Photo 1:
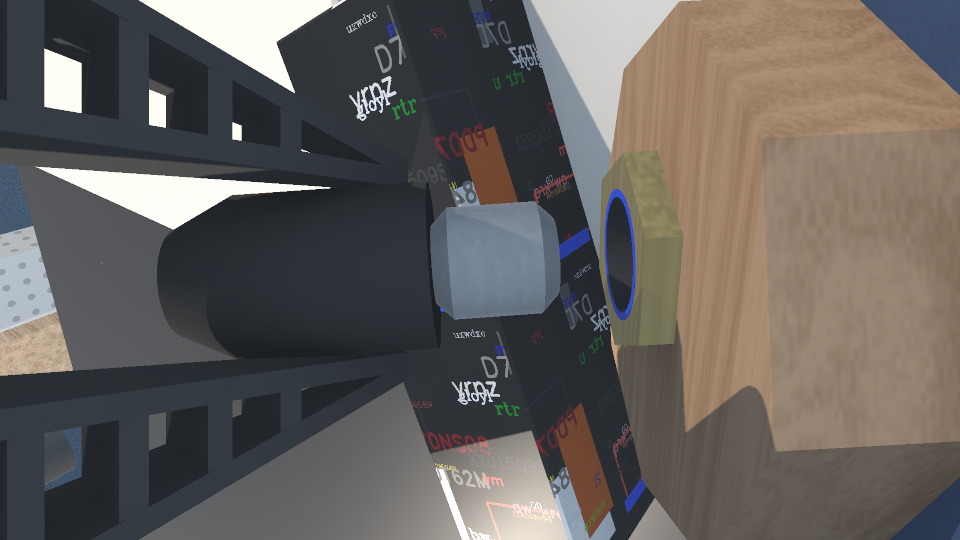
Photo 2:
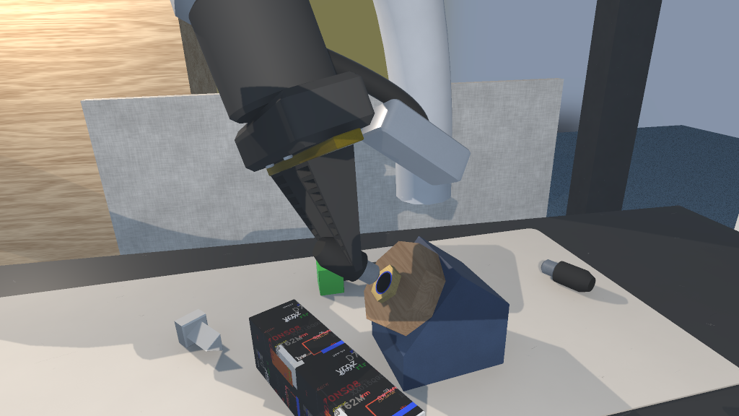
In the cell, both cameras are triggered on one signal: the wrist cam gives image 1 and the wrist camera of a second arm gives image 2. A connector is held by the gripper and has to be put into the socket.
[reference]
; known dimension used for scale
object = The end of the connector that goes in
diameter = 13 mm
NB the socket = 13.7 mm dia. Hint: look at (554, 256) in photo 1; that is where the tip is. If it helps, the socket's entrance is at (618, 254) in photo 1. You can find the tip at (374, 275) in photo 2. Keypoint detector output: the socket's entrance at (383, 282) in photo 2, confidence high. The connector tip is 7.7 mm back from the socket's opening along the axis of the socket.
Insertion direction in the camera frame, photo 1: [1.00, -0.05, 0.01]
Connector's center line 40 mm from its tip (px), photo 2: (322, 248)
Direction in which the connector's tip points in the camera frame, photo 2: [0.75, 0.46, 0.47]
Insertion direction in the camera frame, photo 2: [0.76, 0.46, 0.45]
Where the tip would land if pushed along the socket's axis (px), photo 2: (384, 280)
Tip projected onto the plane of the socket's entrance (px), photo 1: (620, 252)
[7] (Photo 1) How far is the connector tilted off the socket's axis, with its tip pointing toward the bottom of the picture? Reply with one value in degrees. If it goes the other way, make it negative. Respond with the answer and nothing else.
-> -1
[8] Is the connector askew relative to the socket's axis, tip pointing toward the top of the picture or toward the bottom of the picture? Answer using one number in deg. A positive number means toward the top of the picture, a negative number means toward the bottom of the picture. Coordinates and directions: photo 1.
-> 1
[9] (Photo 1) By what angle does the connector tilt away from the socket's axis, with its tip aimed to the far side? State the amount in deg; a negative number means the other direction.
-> 0
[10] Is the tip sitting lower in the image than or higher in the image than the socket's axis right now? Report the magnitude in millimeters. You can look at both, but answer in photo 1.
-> Higher, 0.2 mm
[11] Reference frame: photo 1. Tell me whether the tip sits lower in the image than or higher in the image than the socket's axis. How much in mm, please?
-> Higher, 0.2 mm
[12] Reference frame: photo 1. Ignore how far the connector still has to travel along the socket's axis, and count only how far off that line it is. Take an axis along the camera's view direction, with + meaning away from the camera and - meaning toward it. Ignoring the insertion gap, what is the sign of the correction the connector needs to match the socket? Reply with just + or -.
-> +
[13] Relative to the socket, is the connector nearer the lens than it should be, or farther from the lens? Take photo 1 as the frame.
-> Nearer
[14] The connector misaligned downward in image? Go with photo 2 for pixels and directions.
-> No
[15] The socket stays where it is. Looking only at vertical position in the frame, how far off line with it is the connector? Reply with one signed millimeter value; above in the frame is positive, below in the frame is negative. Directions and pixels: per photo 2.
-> +1.2 mm
